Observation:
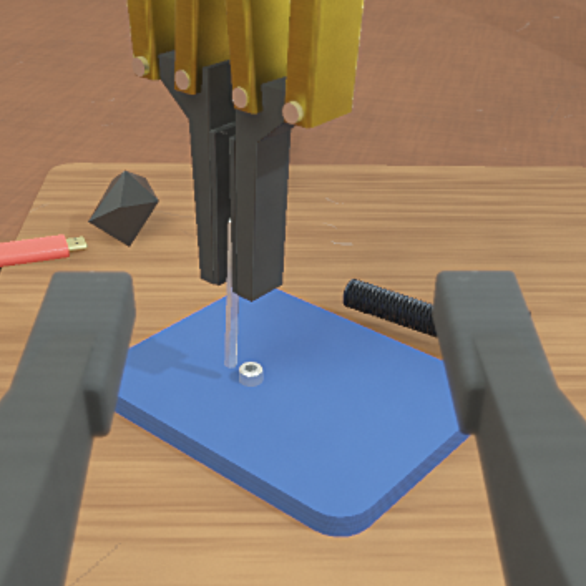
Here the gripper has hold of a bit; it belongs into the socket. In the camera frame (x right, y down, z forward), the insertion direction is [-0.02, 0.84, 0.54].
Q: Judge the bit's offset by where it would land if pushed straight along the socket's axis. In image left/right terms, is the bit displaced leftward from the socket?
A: Yes

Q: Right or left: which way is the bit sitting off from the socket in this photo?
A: left

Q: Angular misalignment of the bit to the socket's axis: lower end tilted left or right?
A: Left

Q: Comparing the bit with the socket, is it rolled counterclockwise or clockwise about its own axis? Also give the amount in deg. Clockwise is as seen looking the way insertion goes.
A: Can't tell exactly from this view: probably between 44° clockwise and 10° counterclockwise. A closer look or another angle would help.

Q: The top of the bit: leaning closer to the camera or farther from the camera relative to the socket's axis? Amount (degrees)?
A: Closer, 6°
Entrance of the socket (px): (250, 367)
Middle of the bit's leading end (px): (230, 364)
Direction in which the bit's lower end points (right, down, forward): [-0.07, 0.78, 0.62]
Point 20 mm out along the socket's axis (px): (250, 307)
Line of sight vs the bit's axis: 50°
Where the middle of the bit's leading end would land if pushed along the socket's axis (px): (230, 368)
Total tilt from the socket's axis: 6°
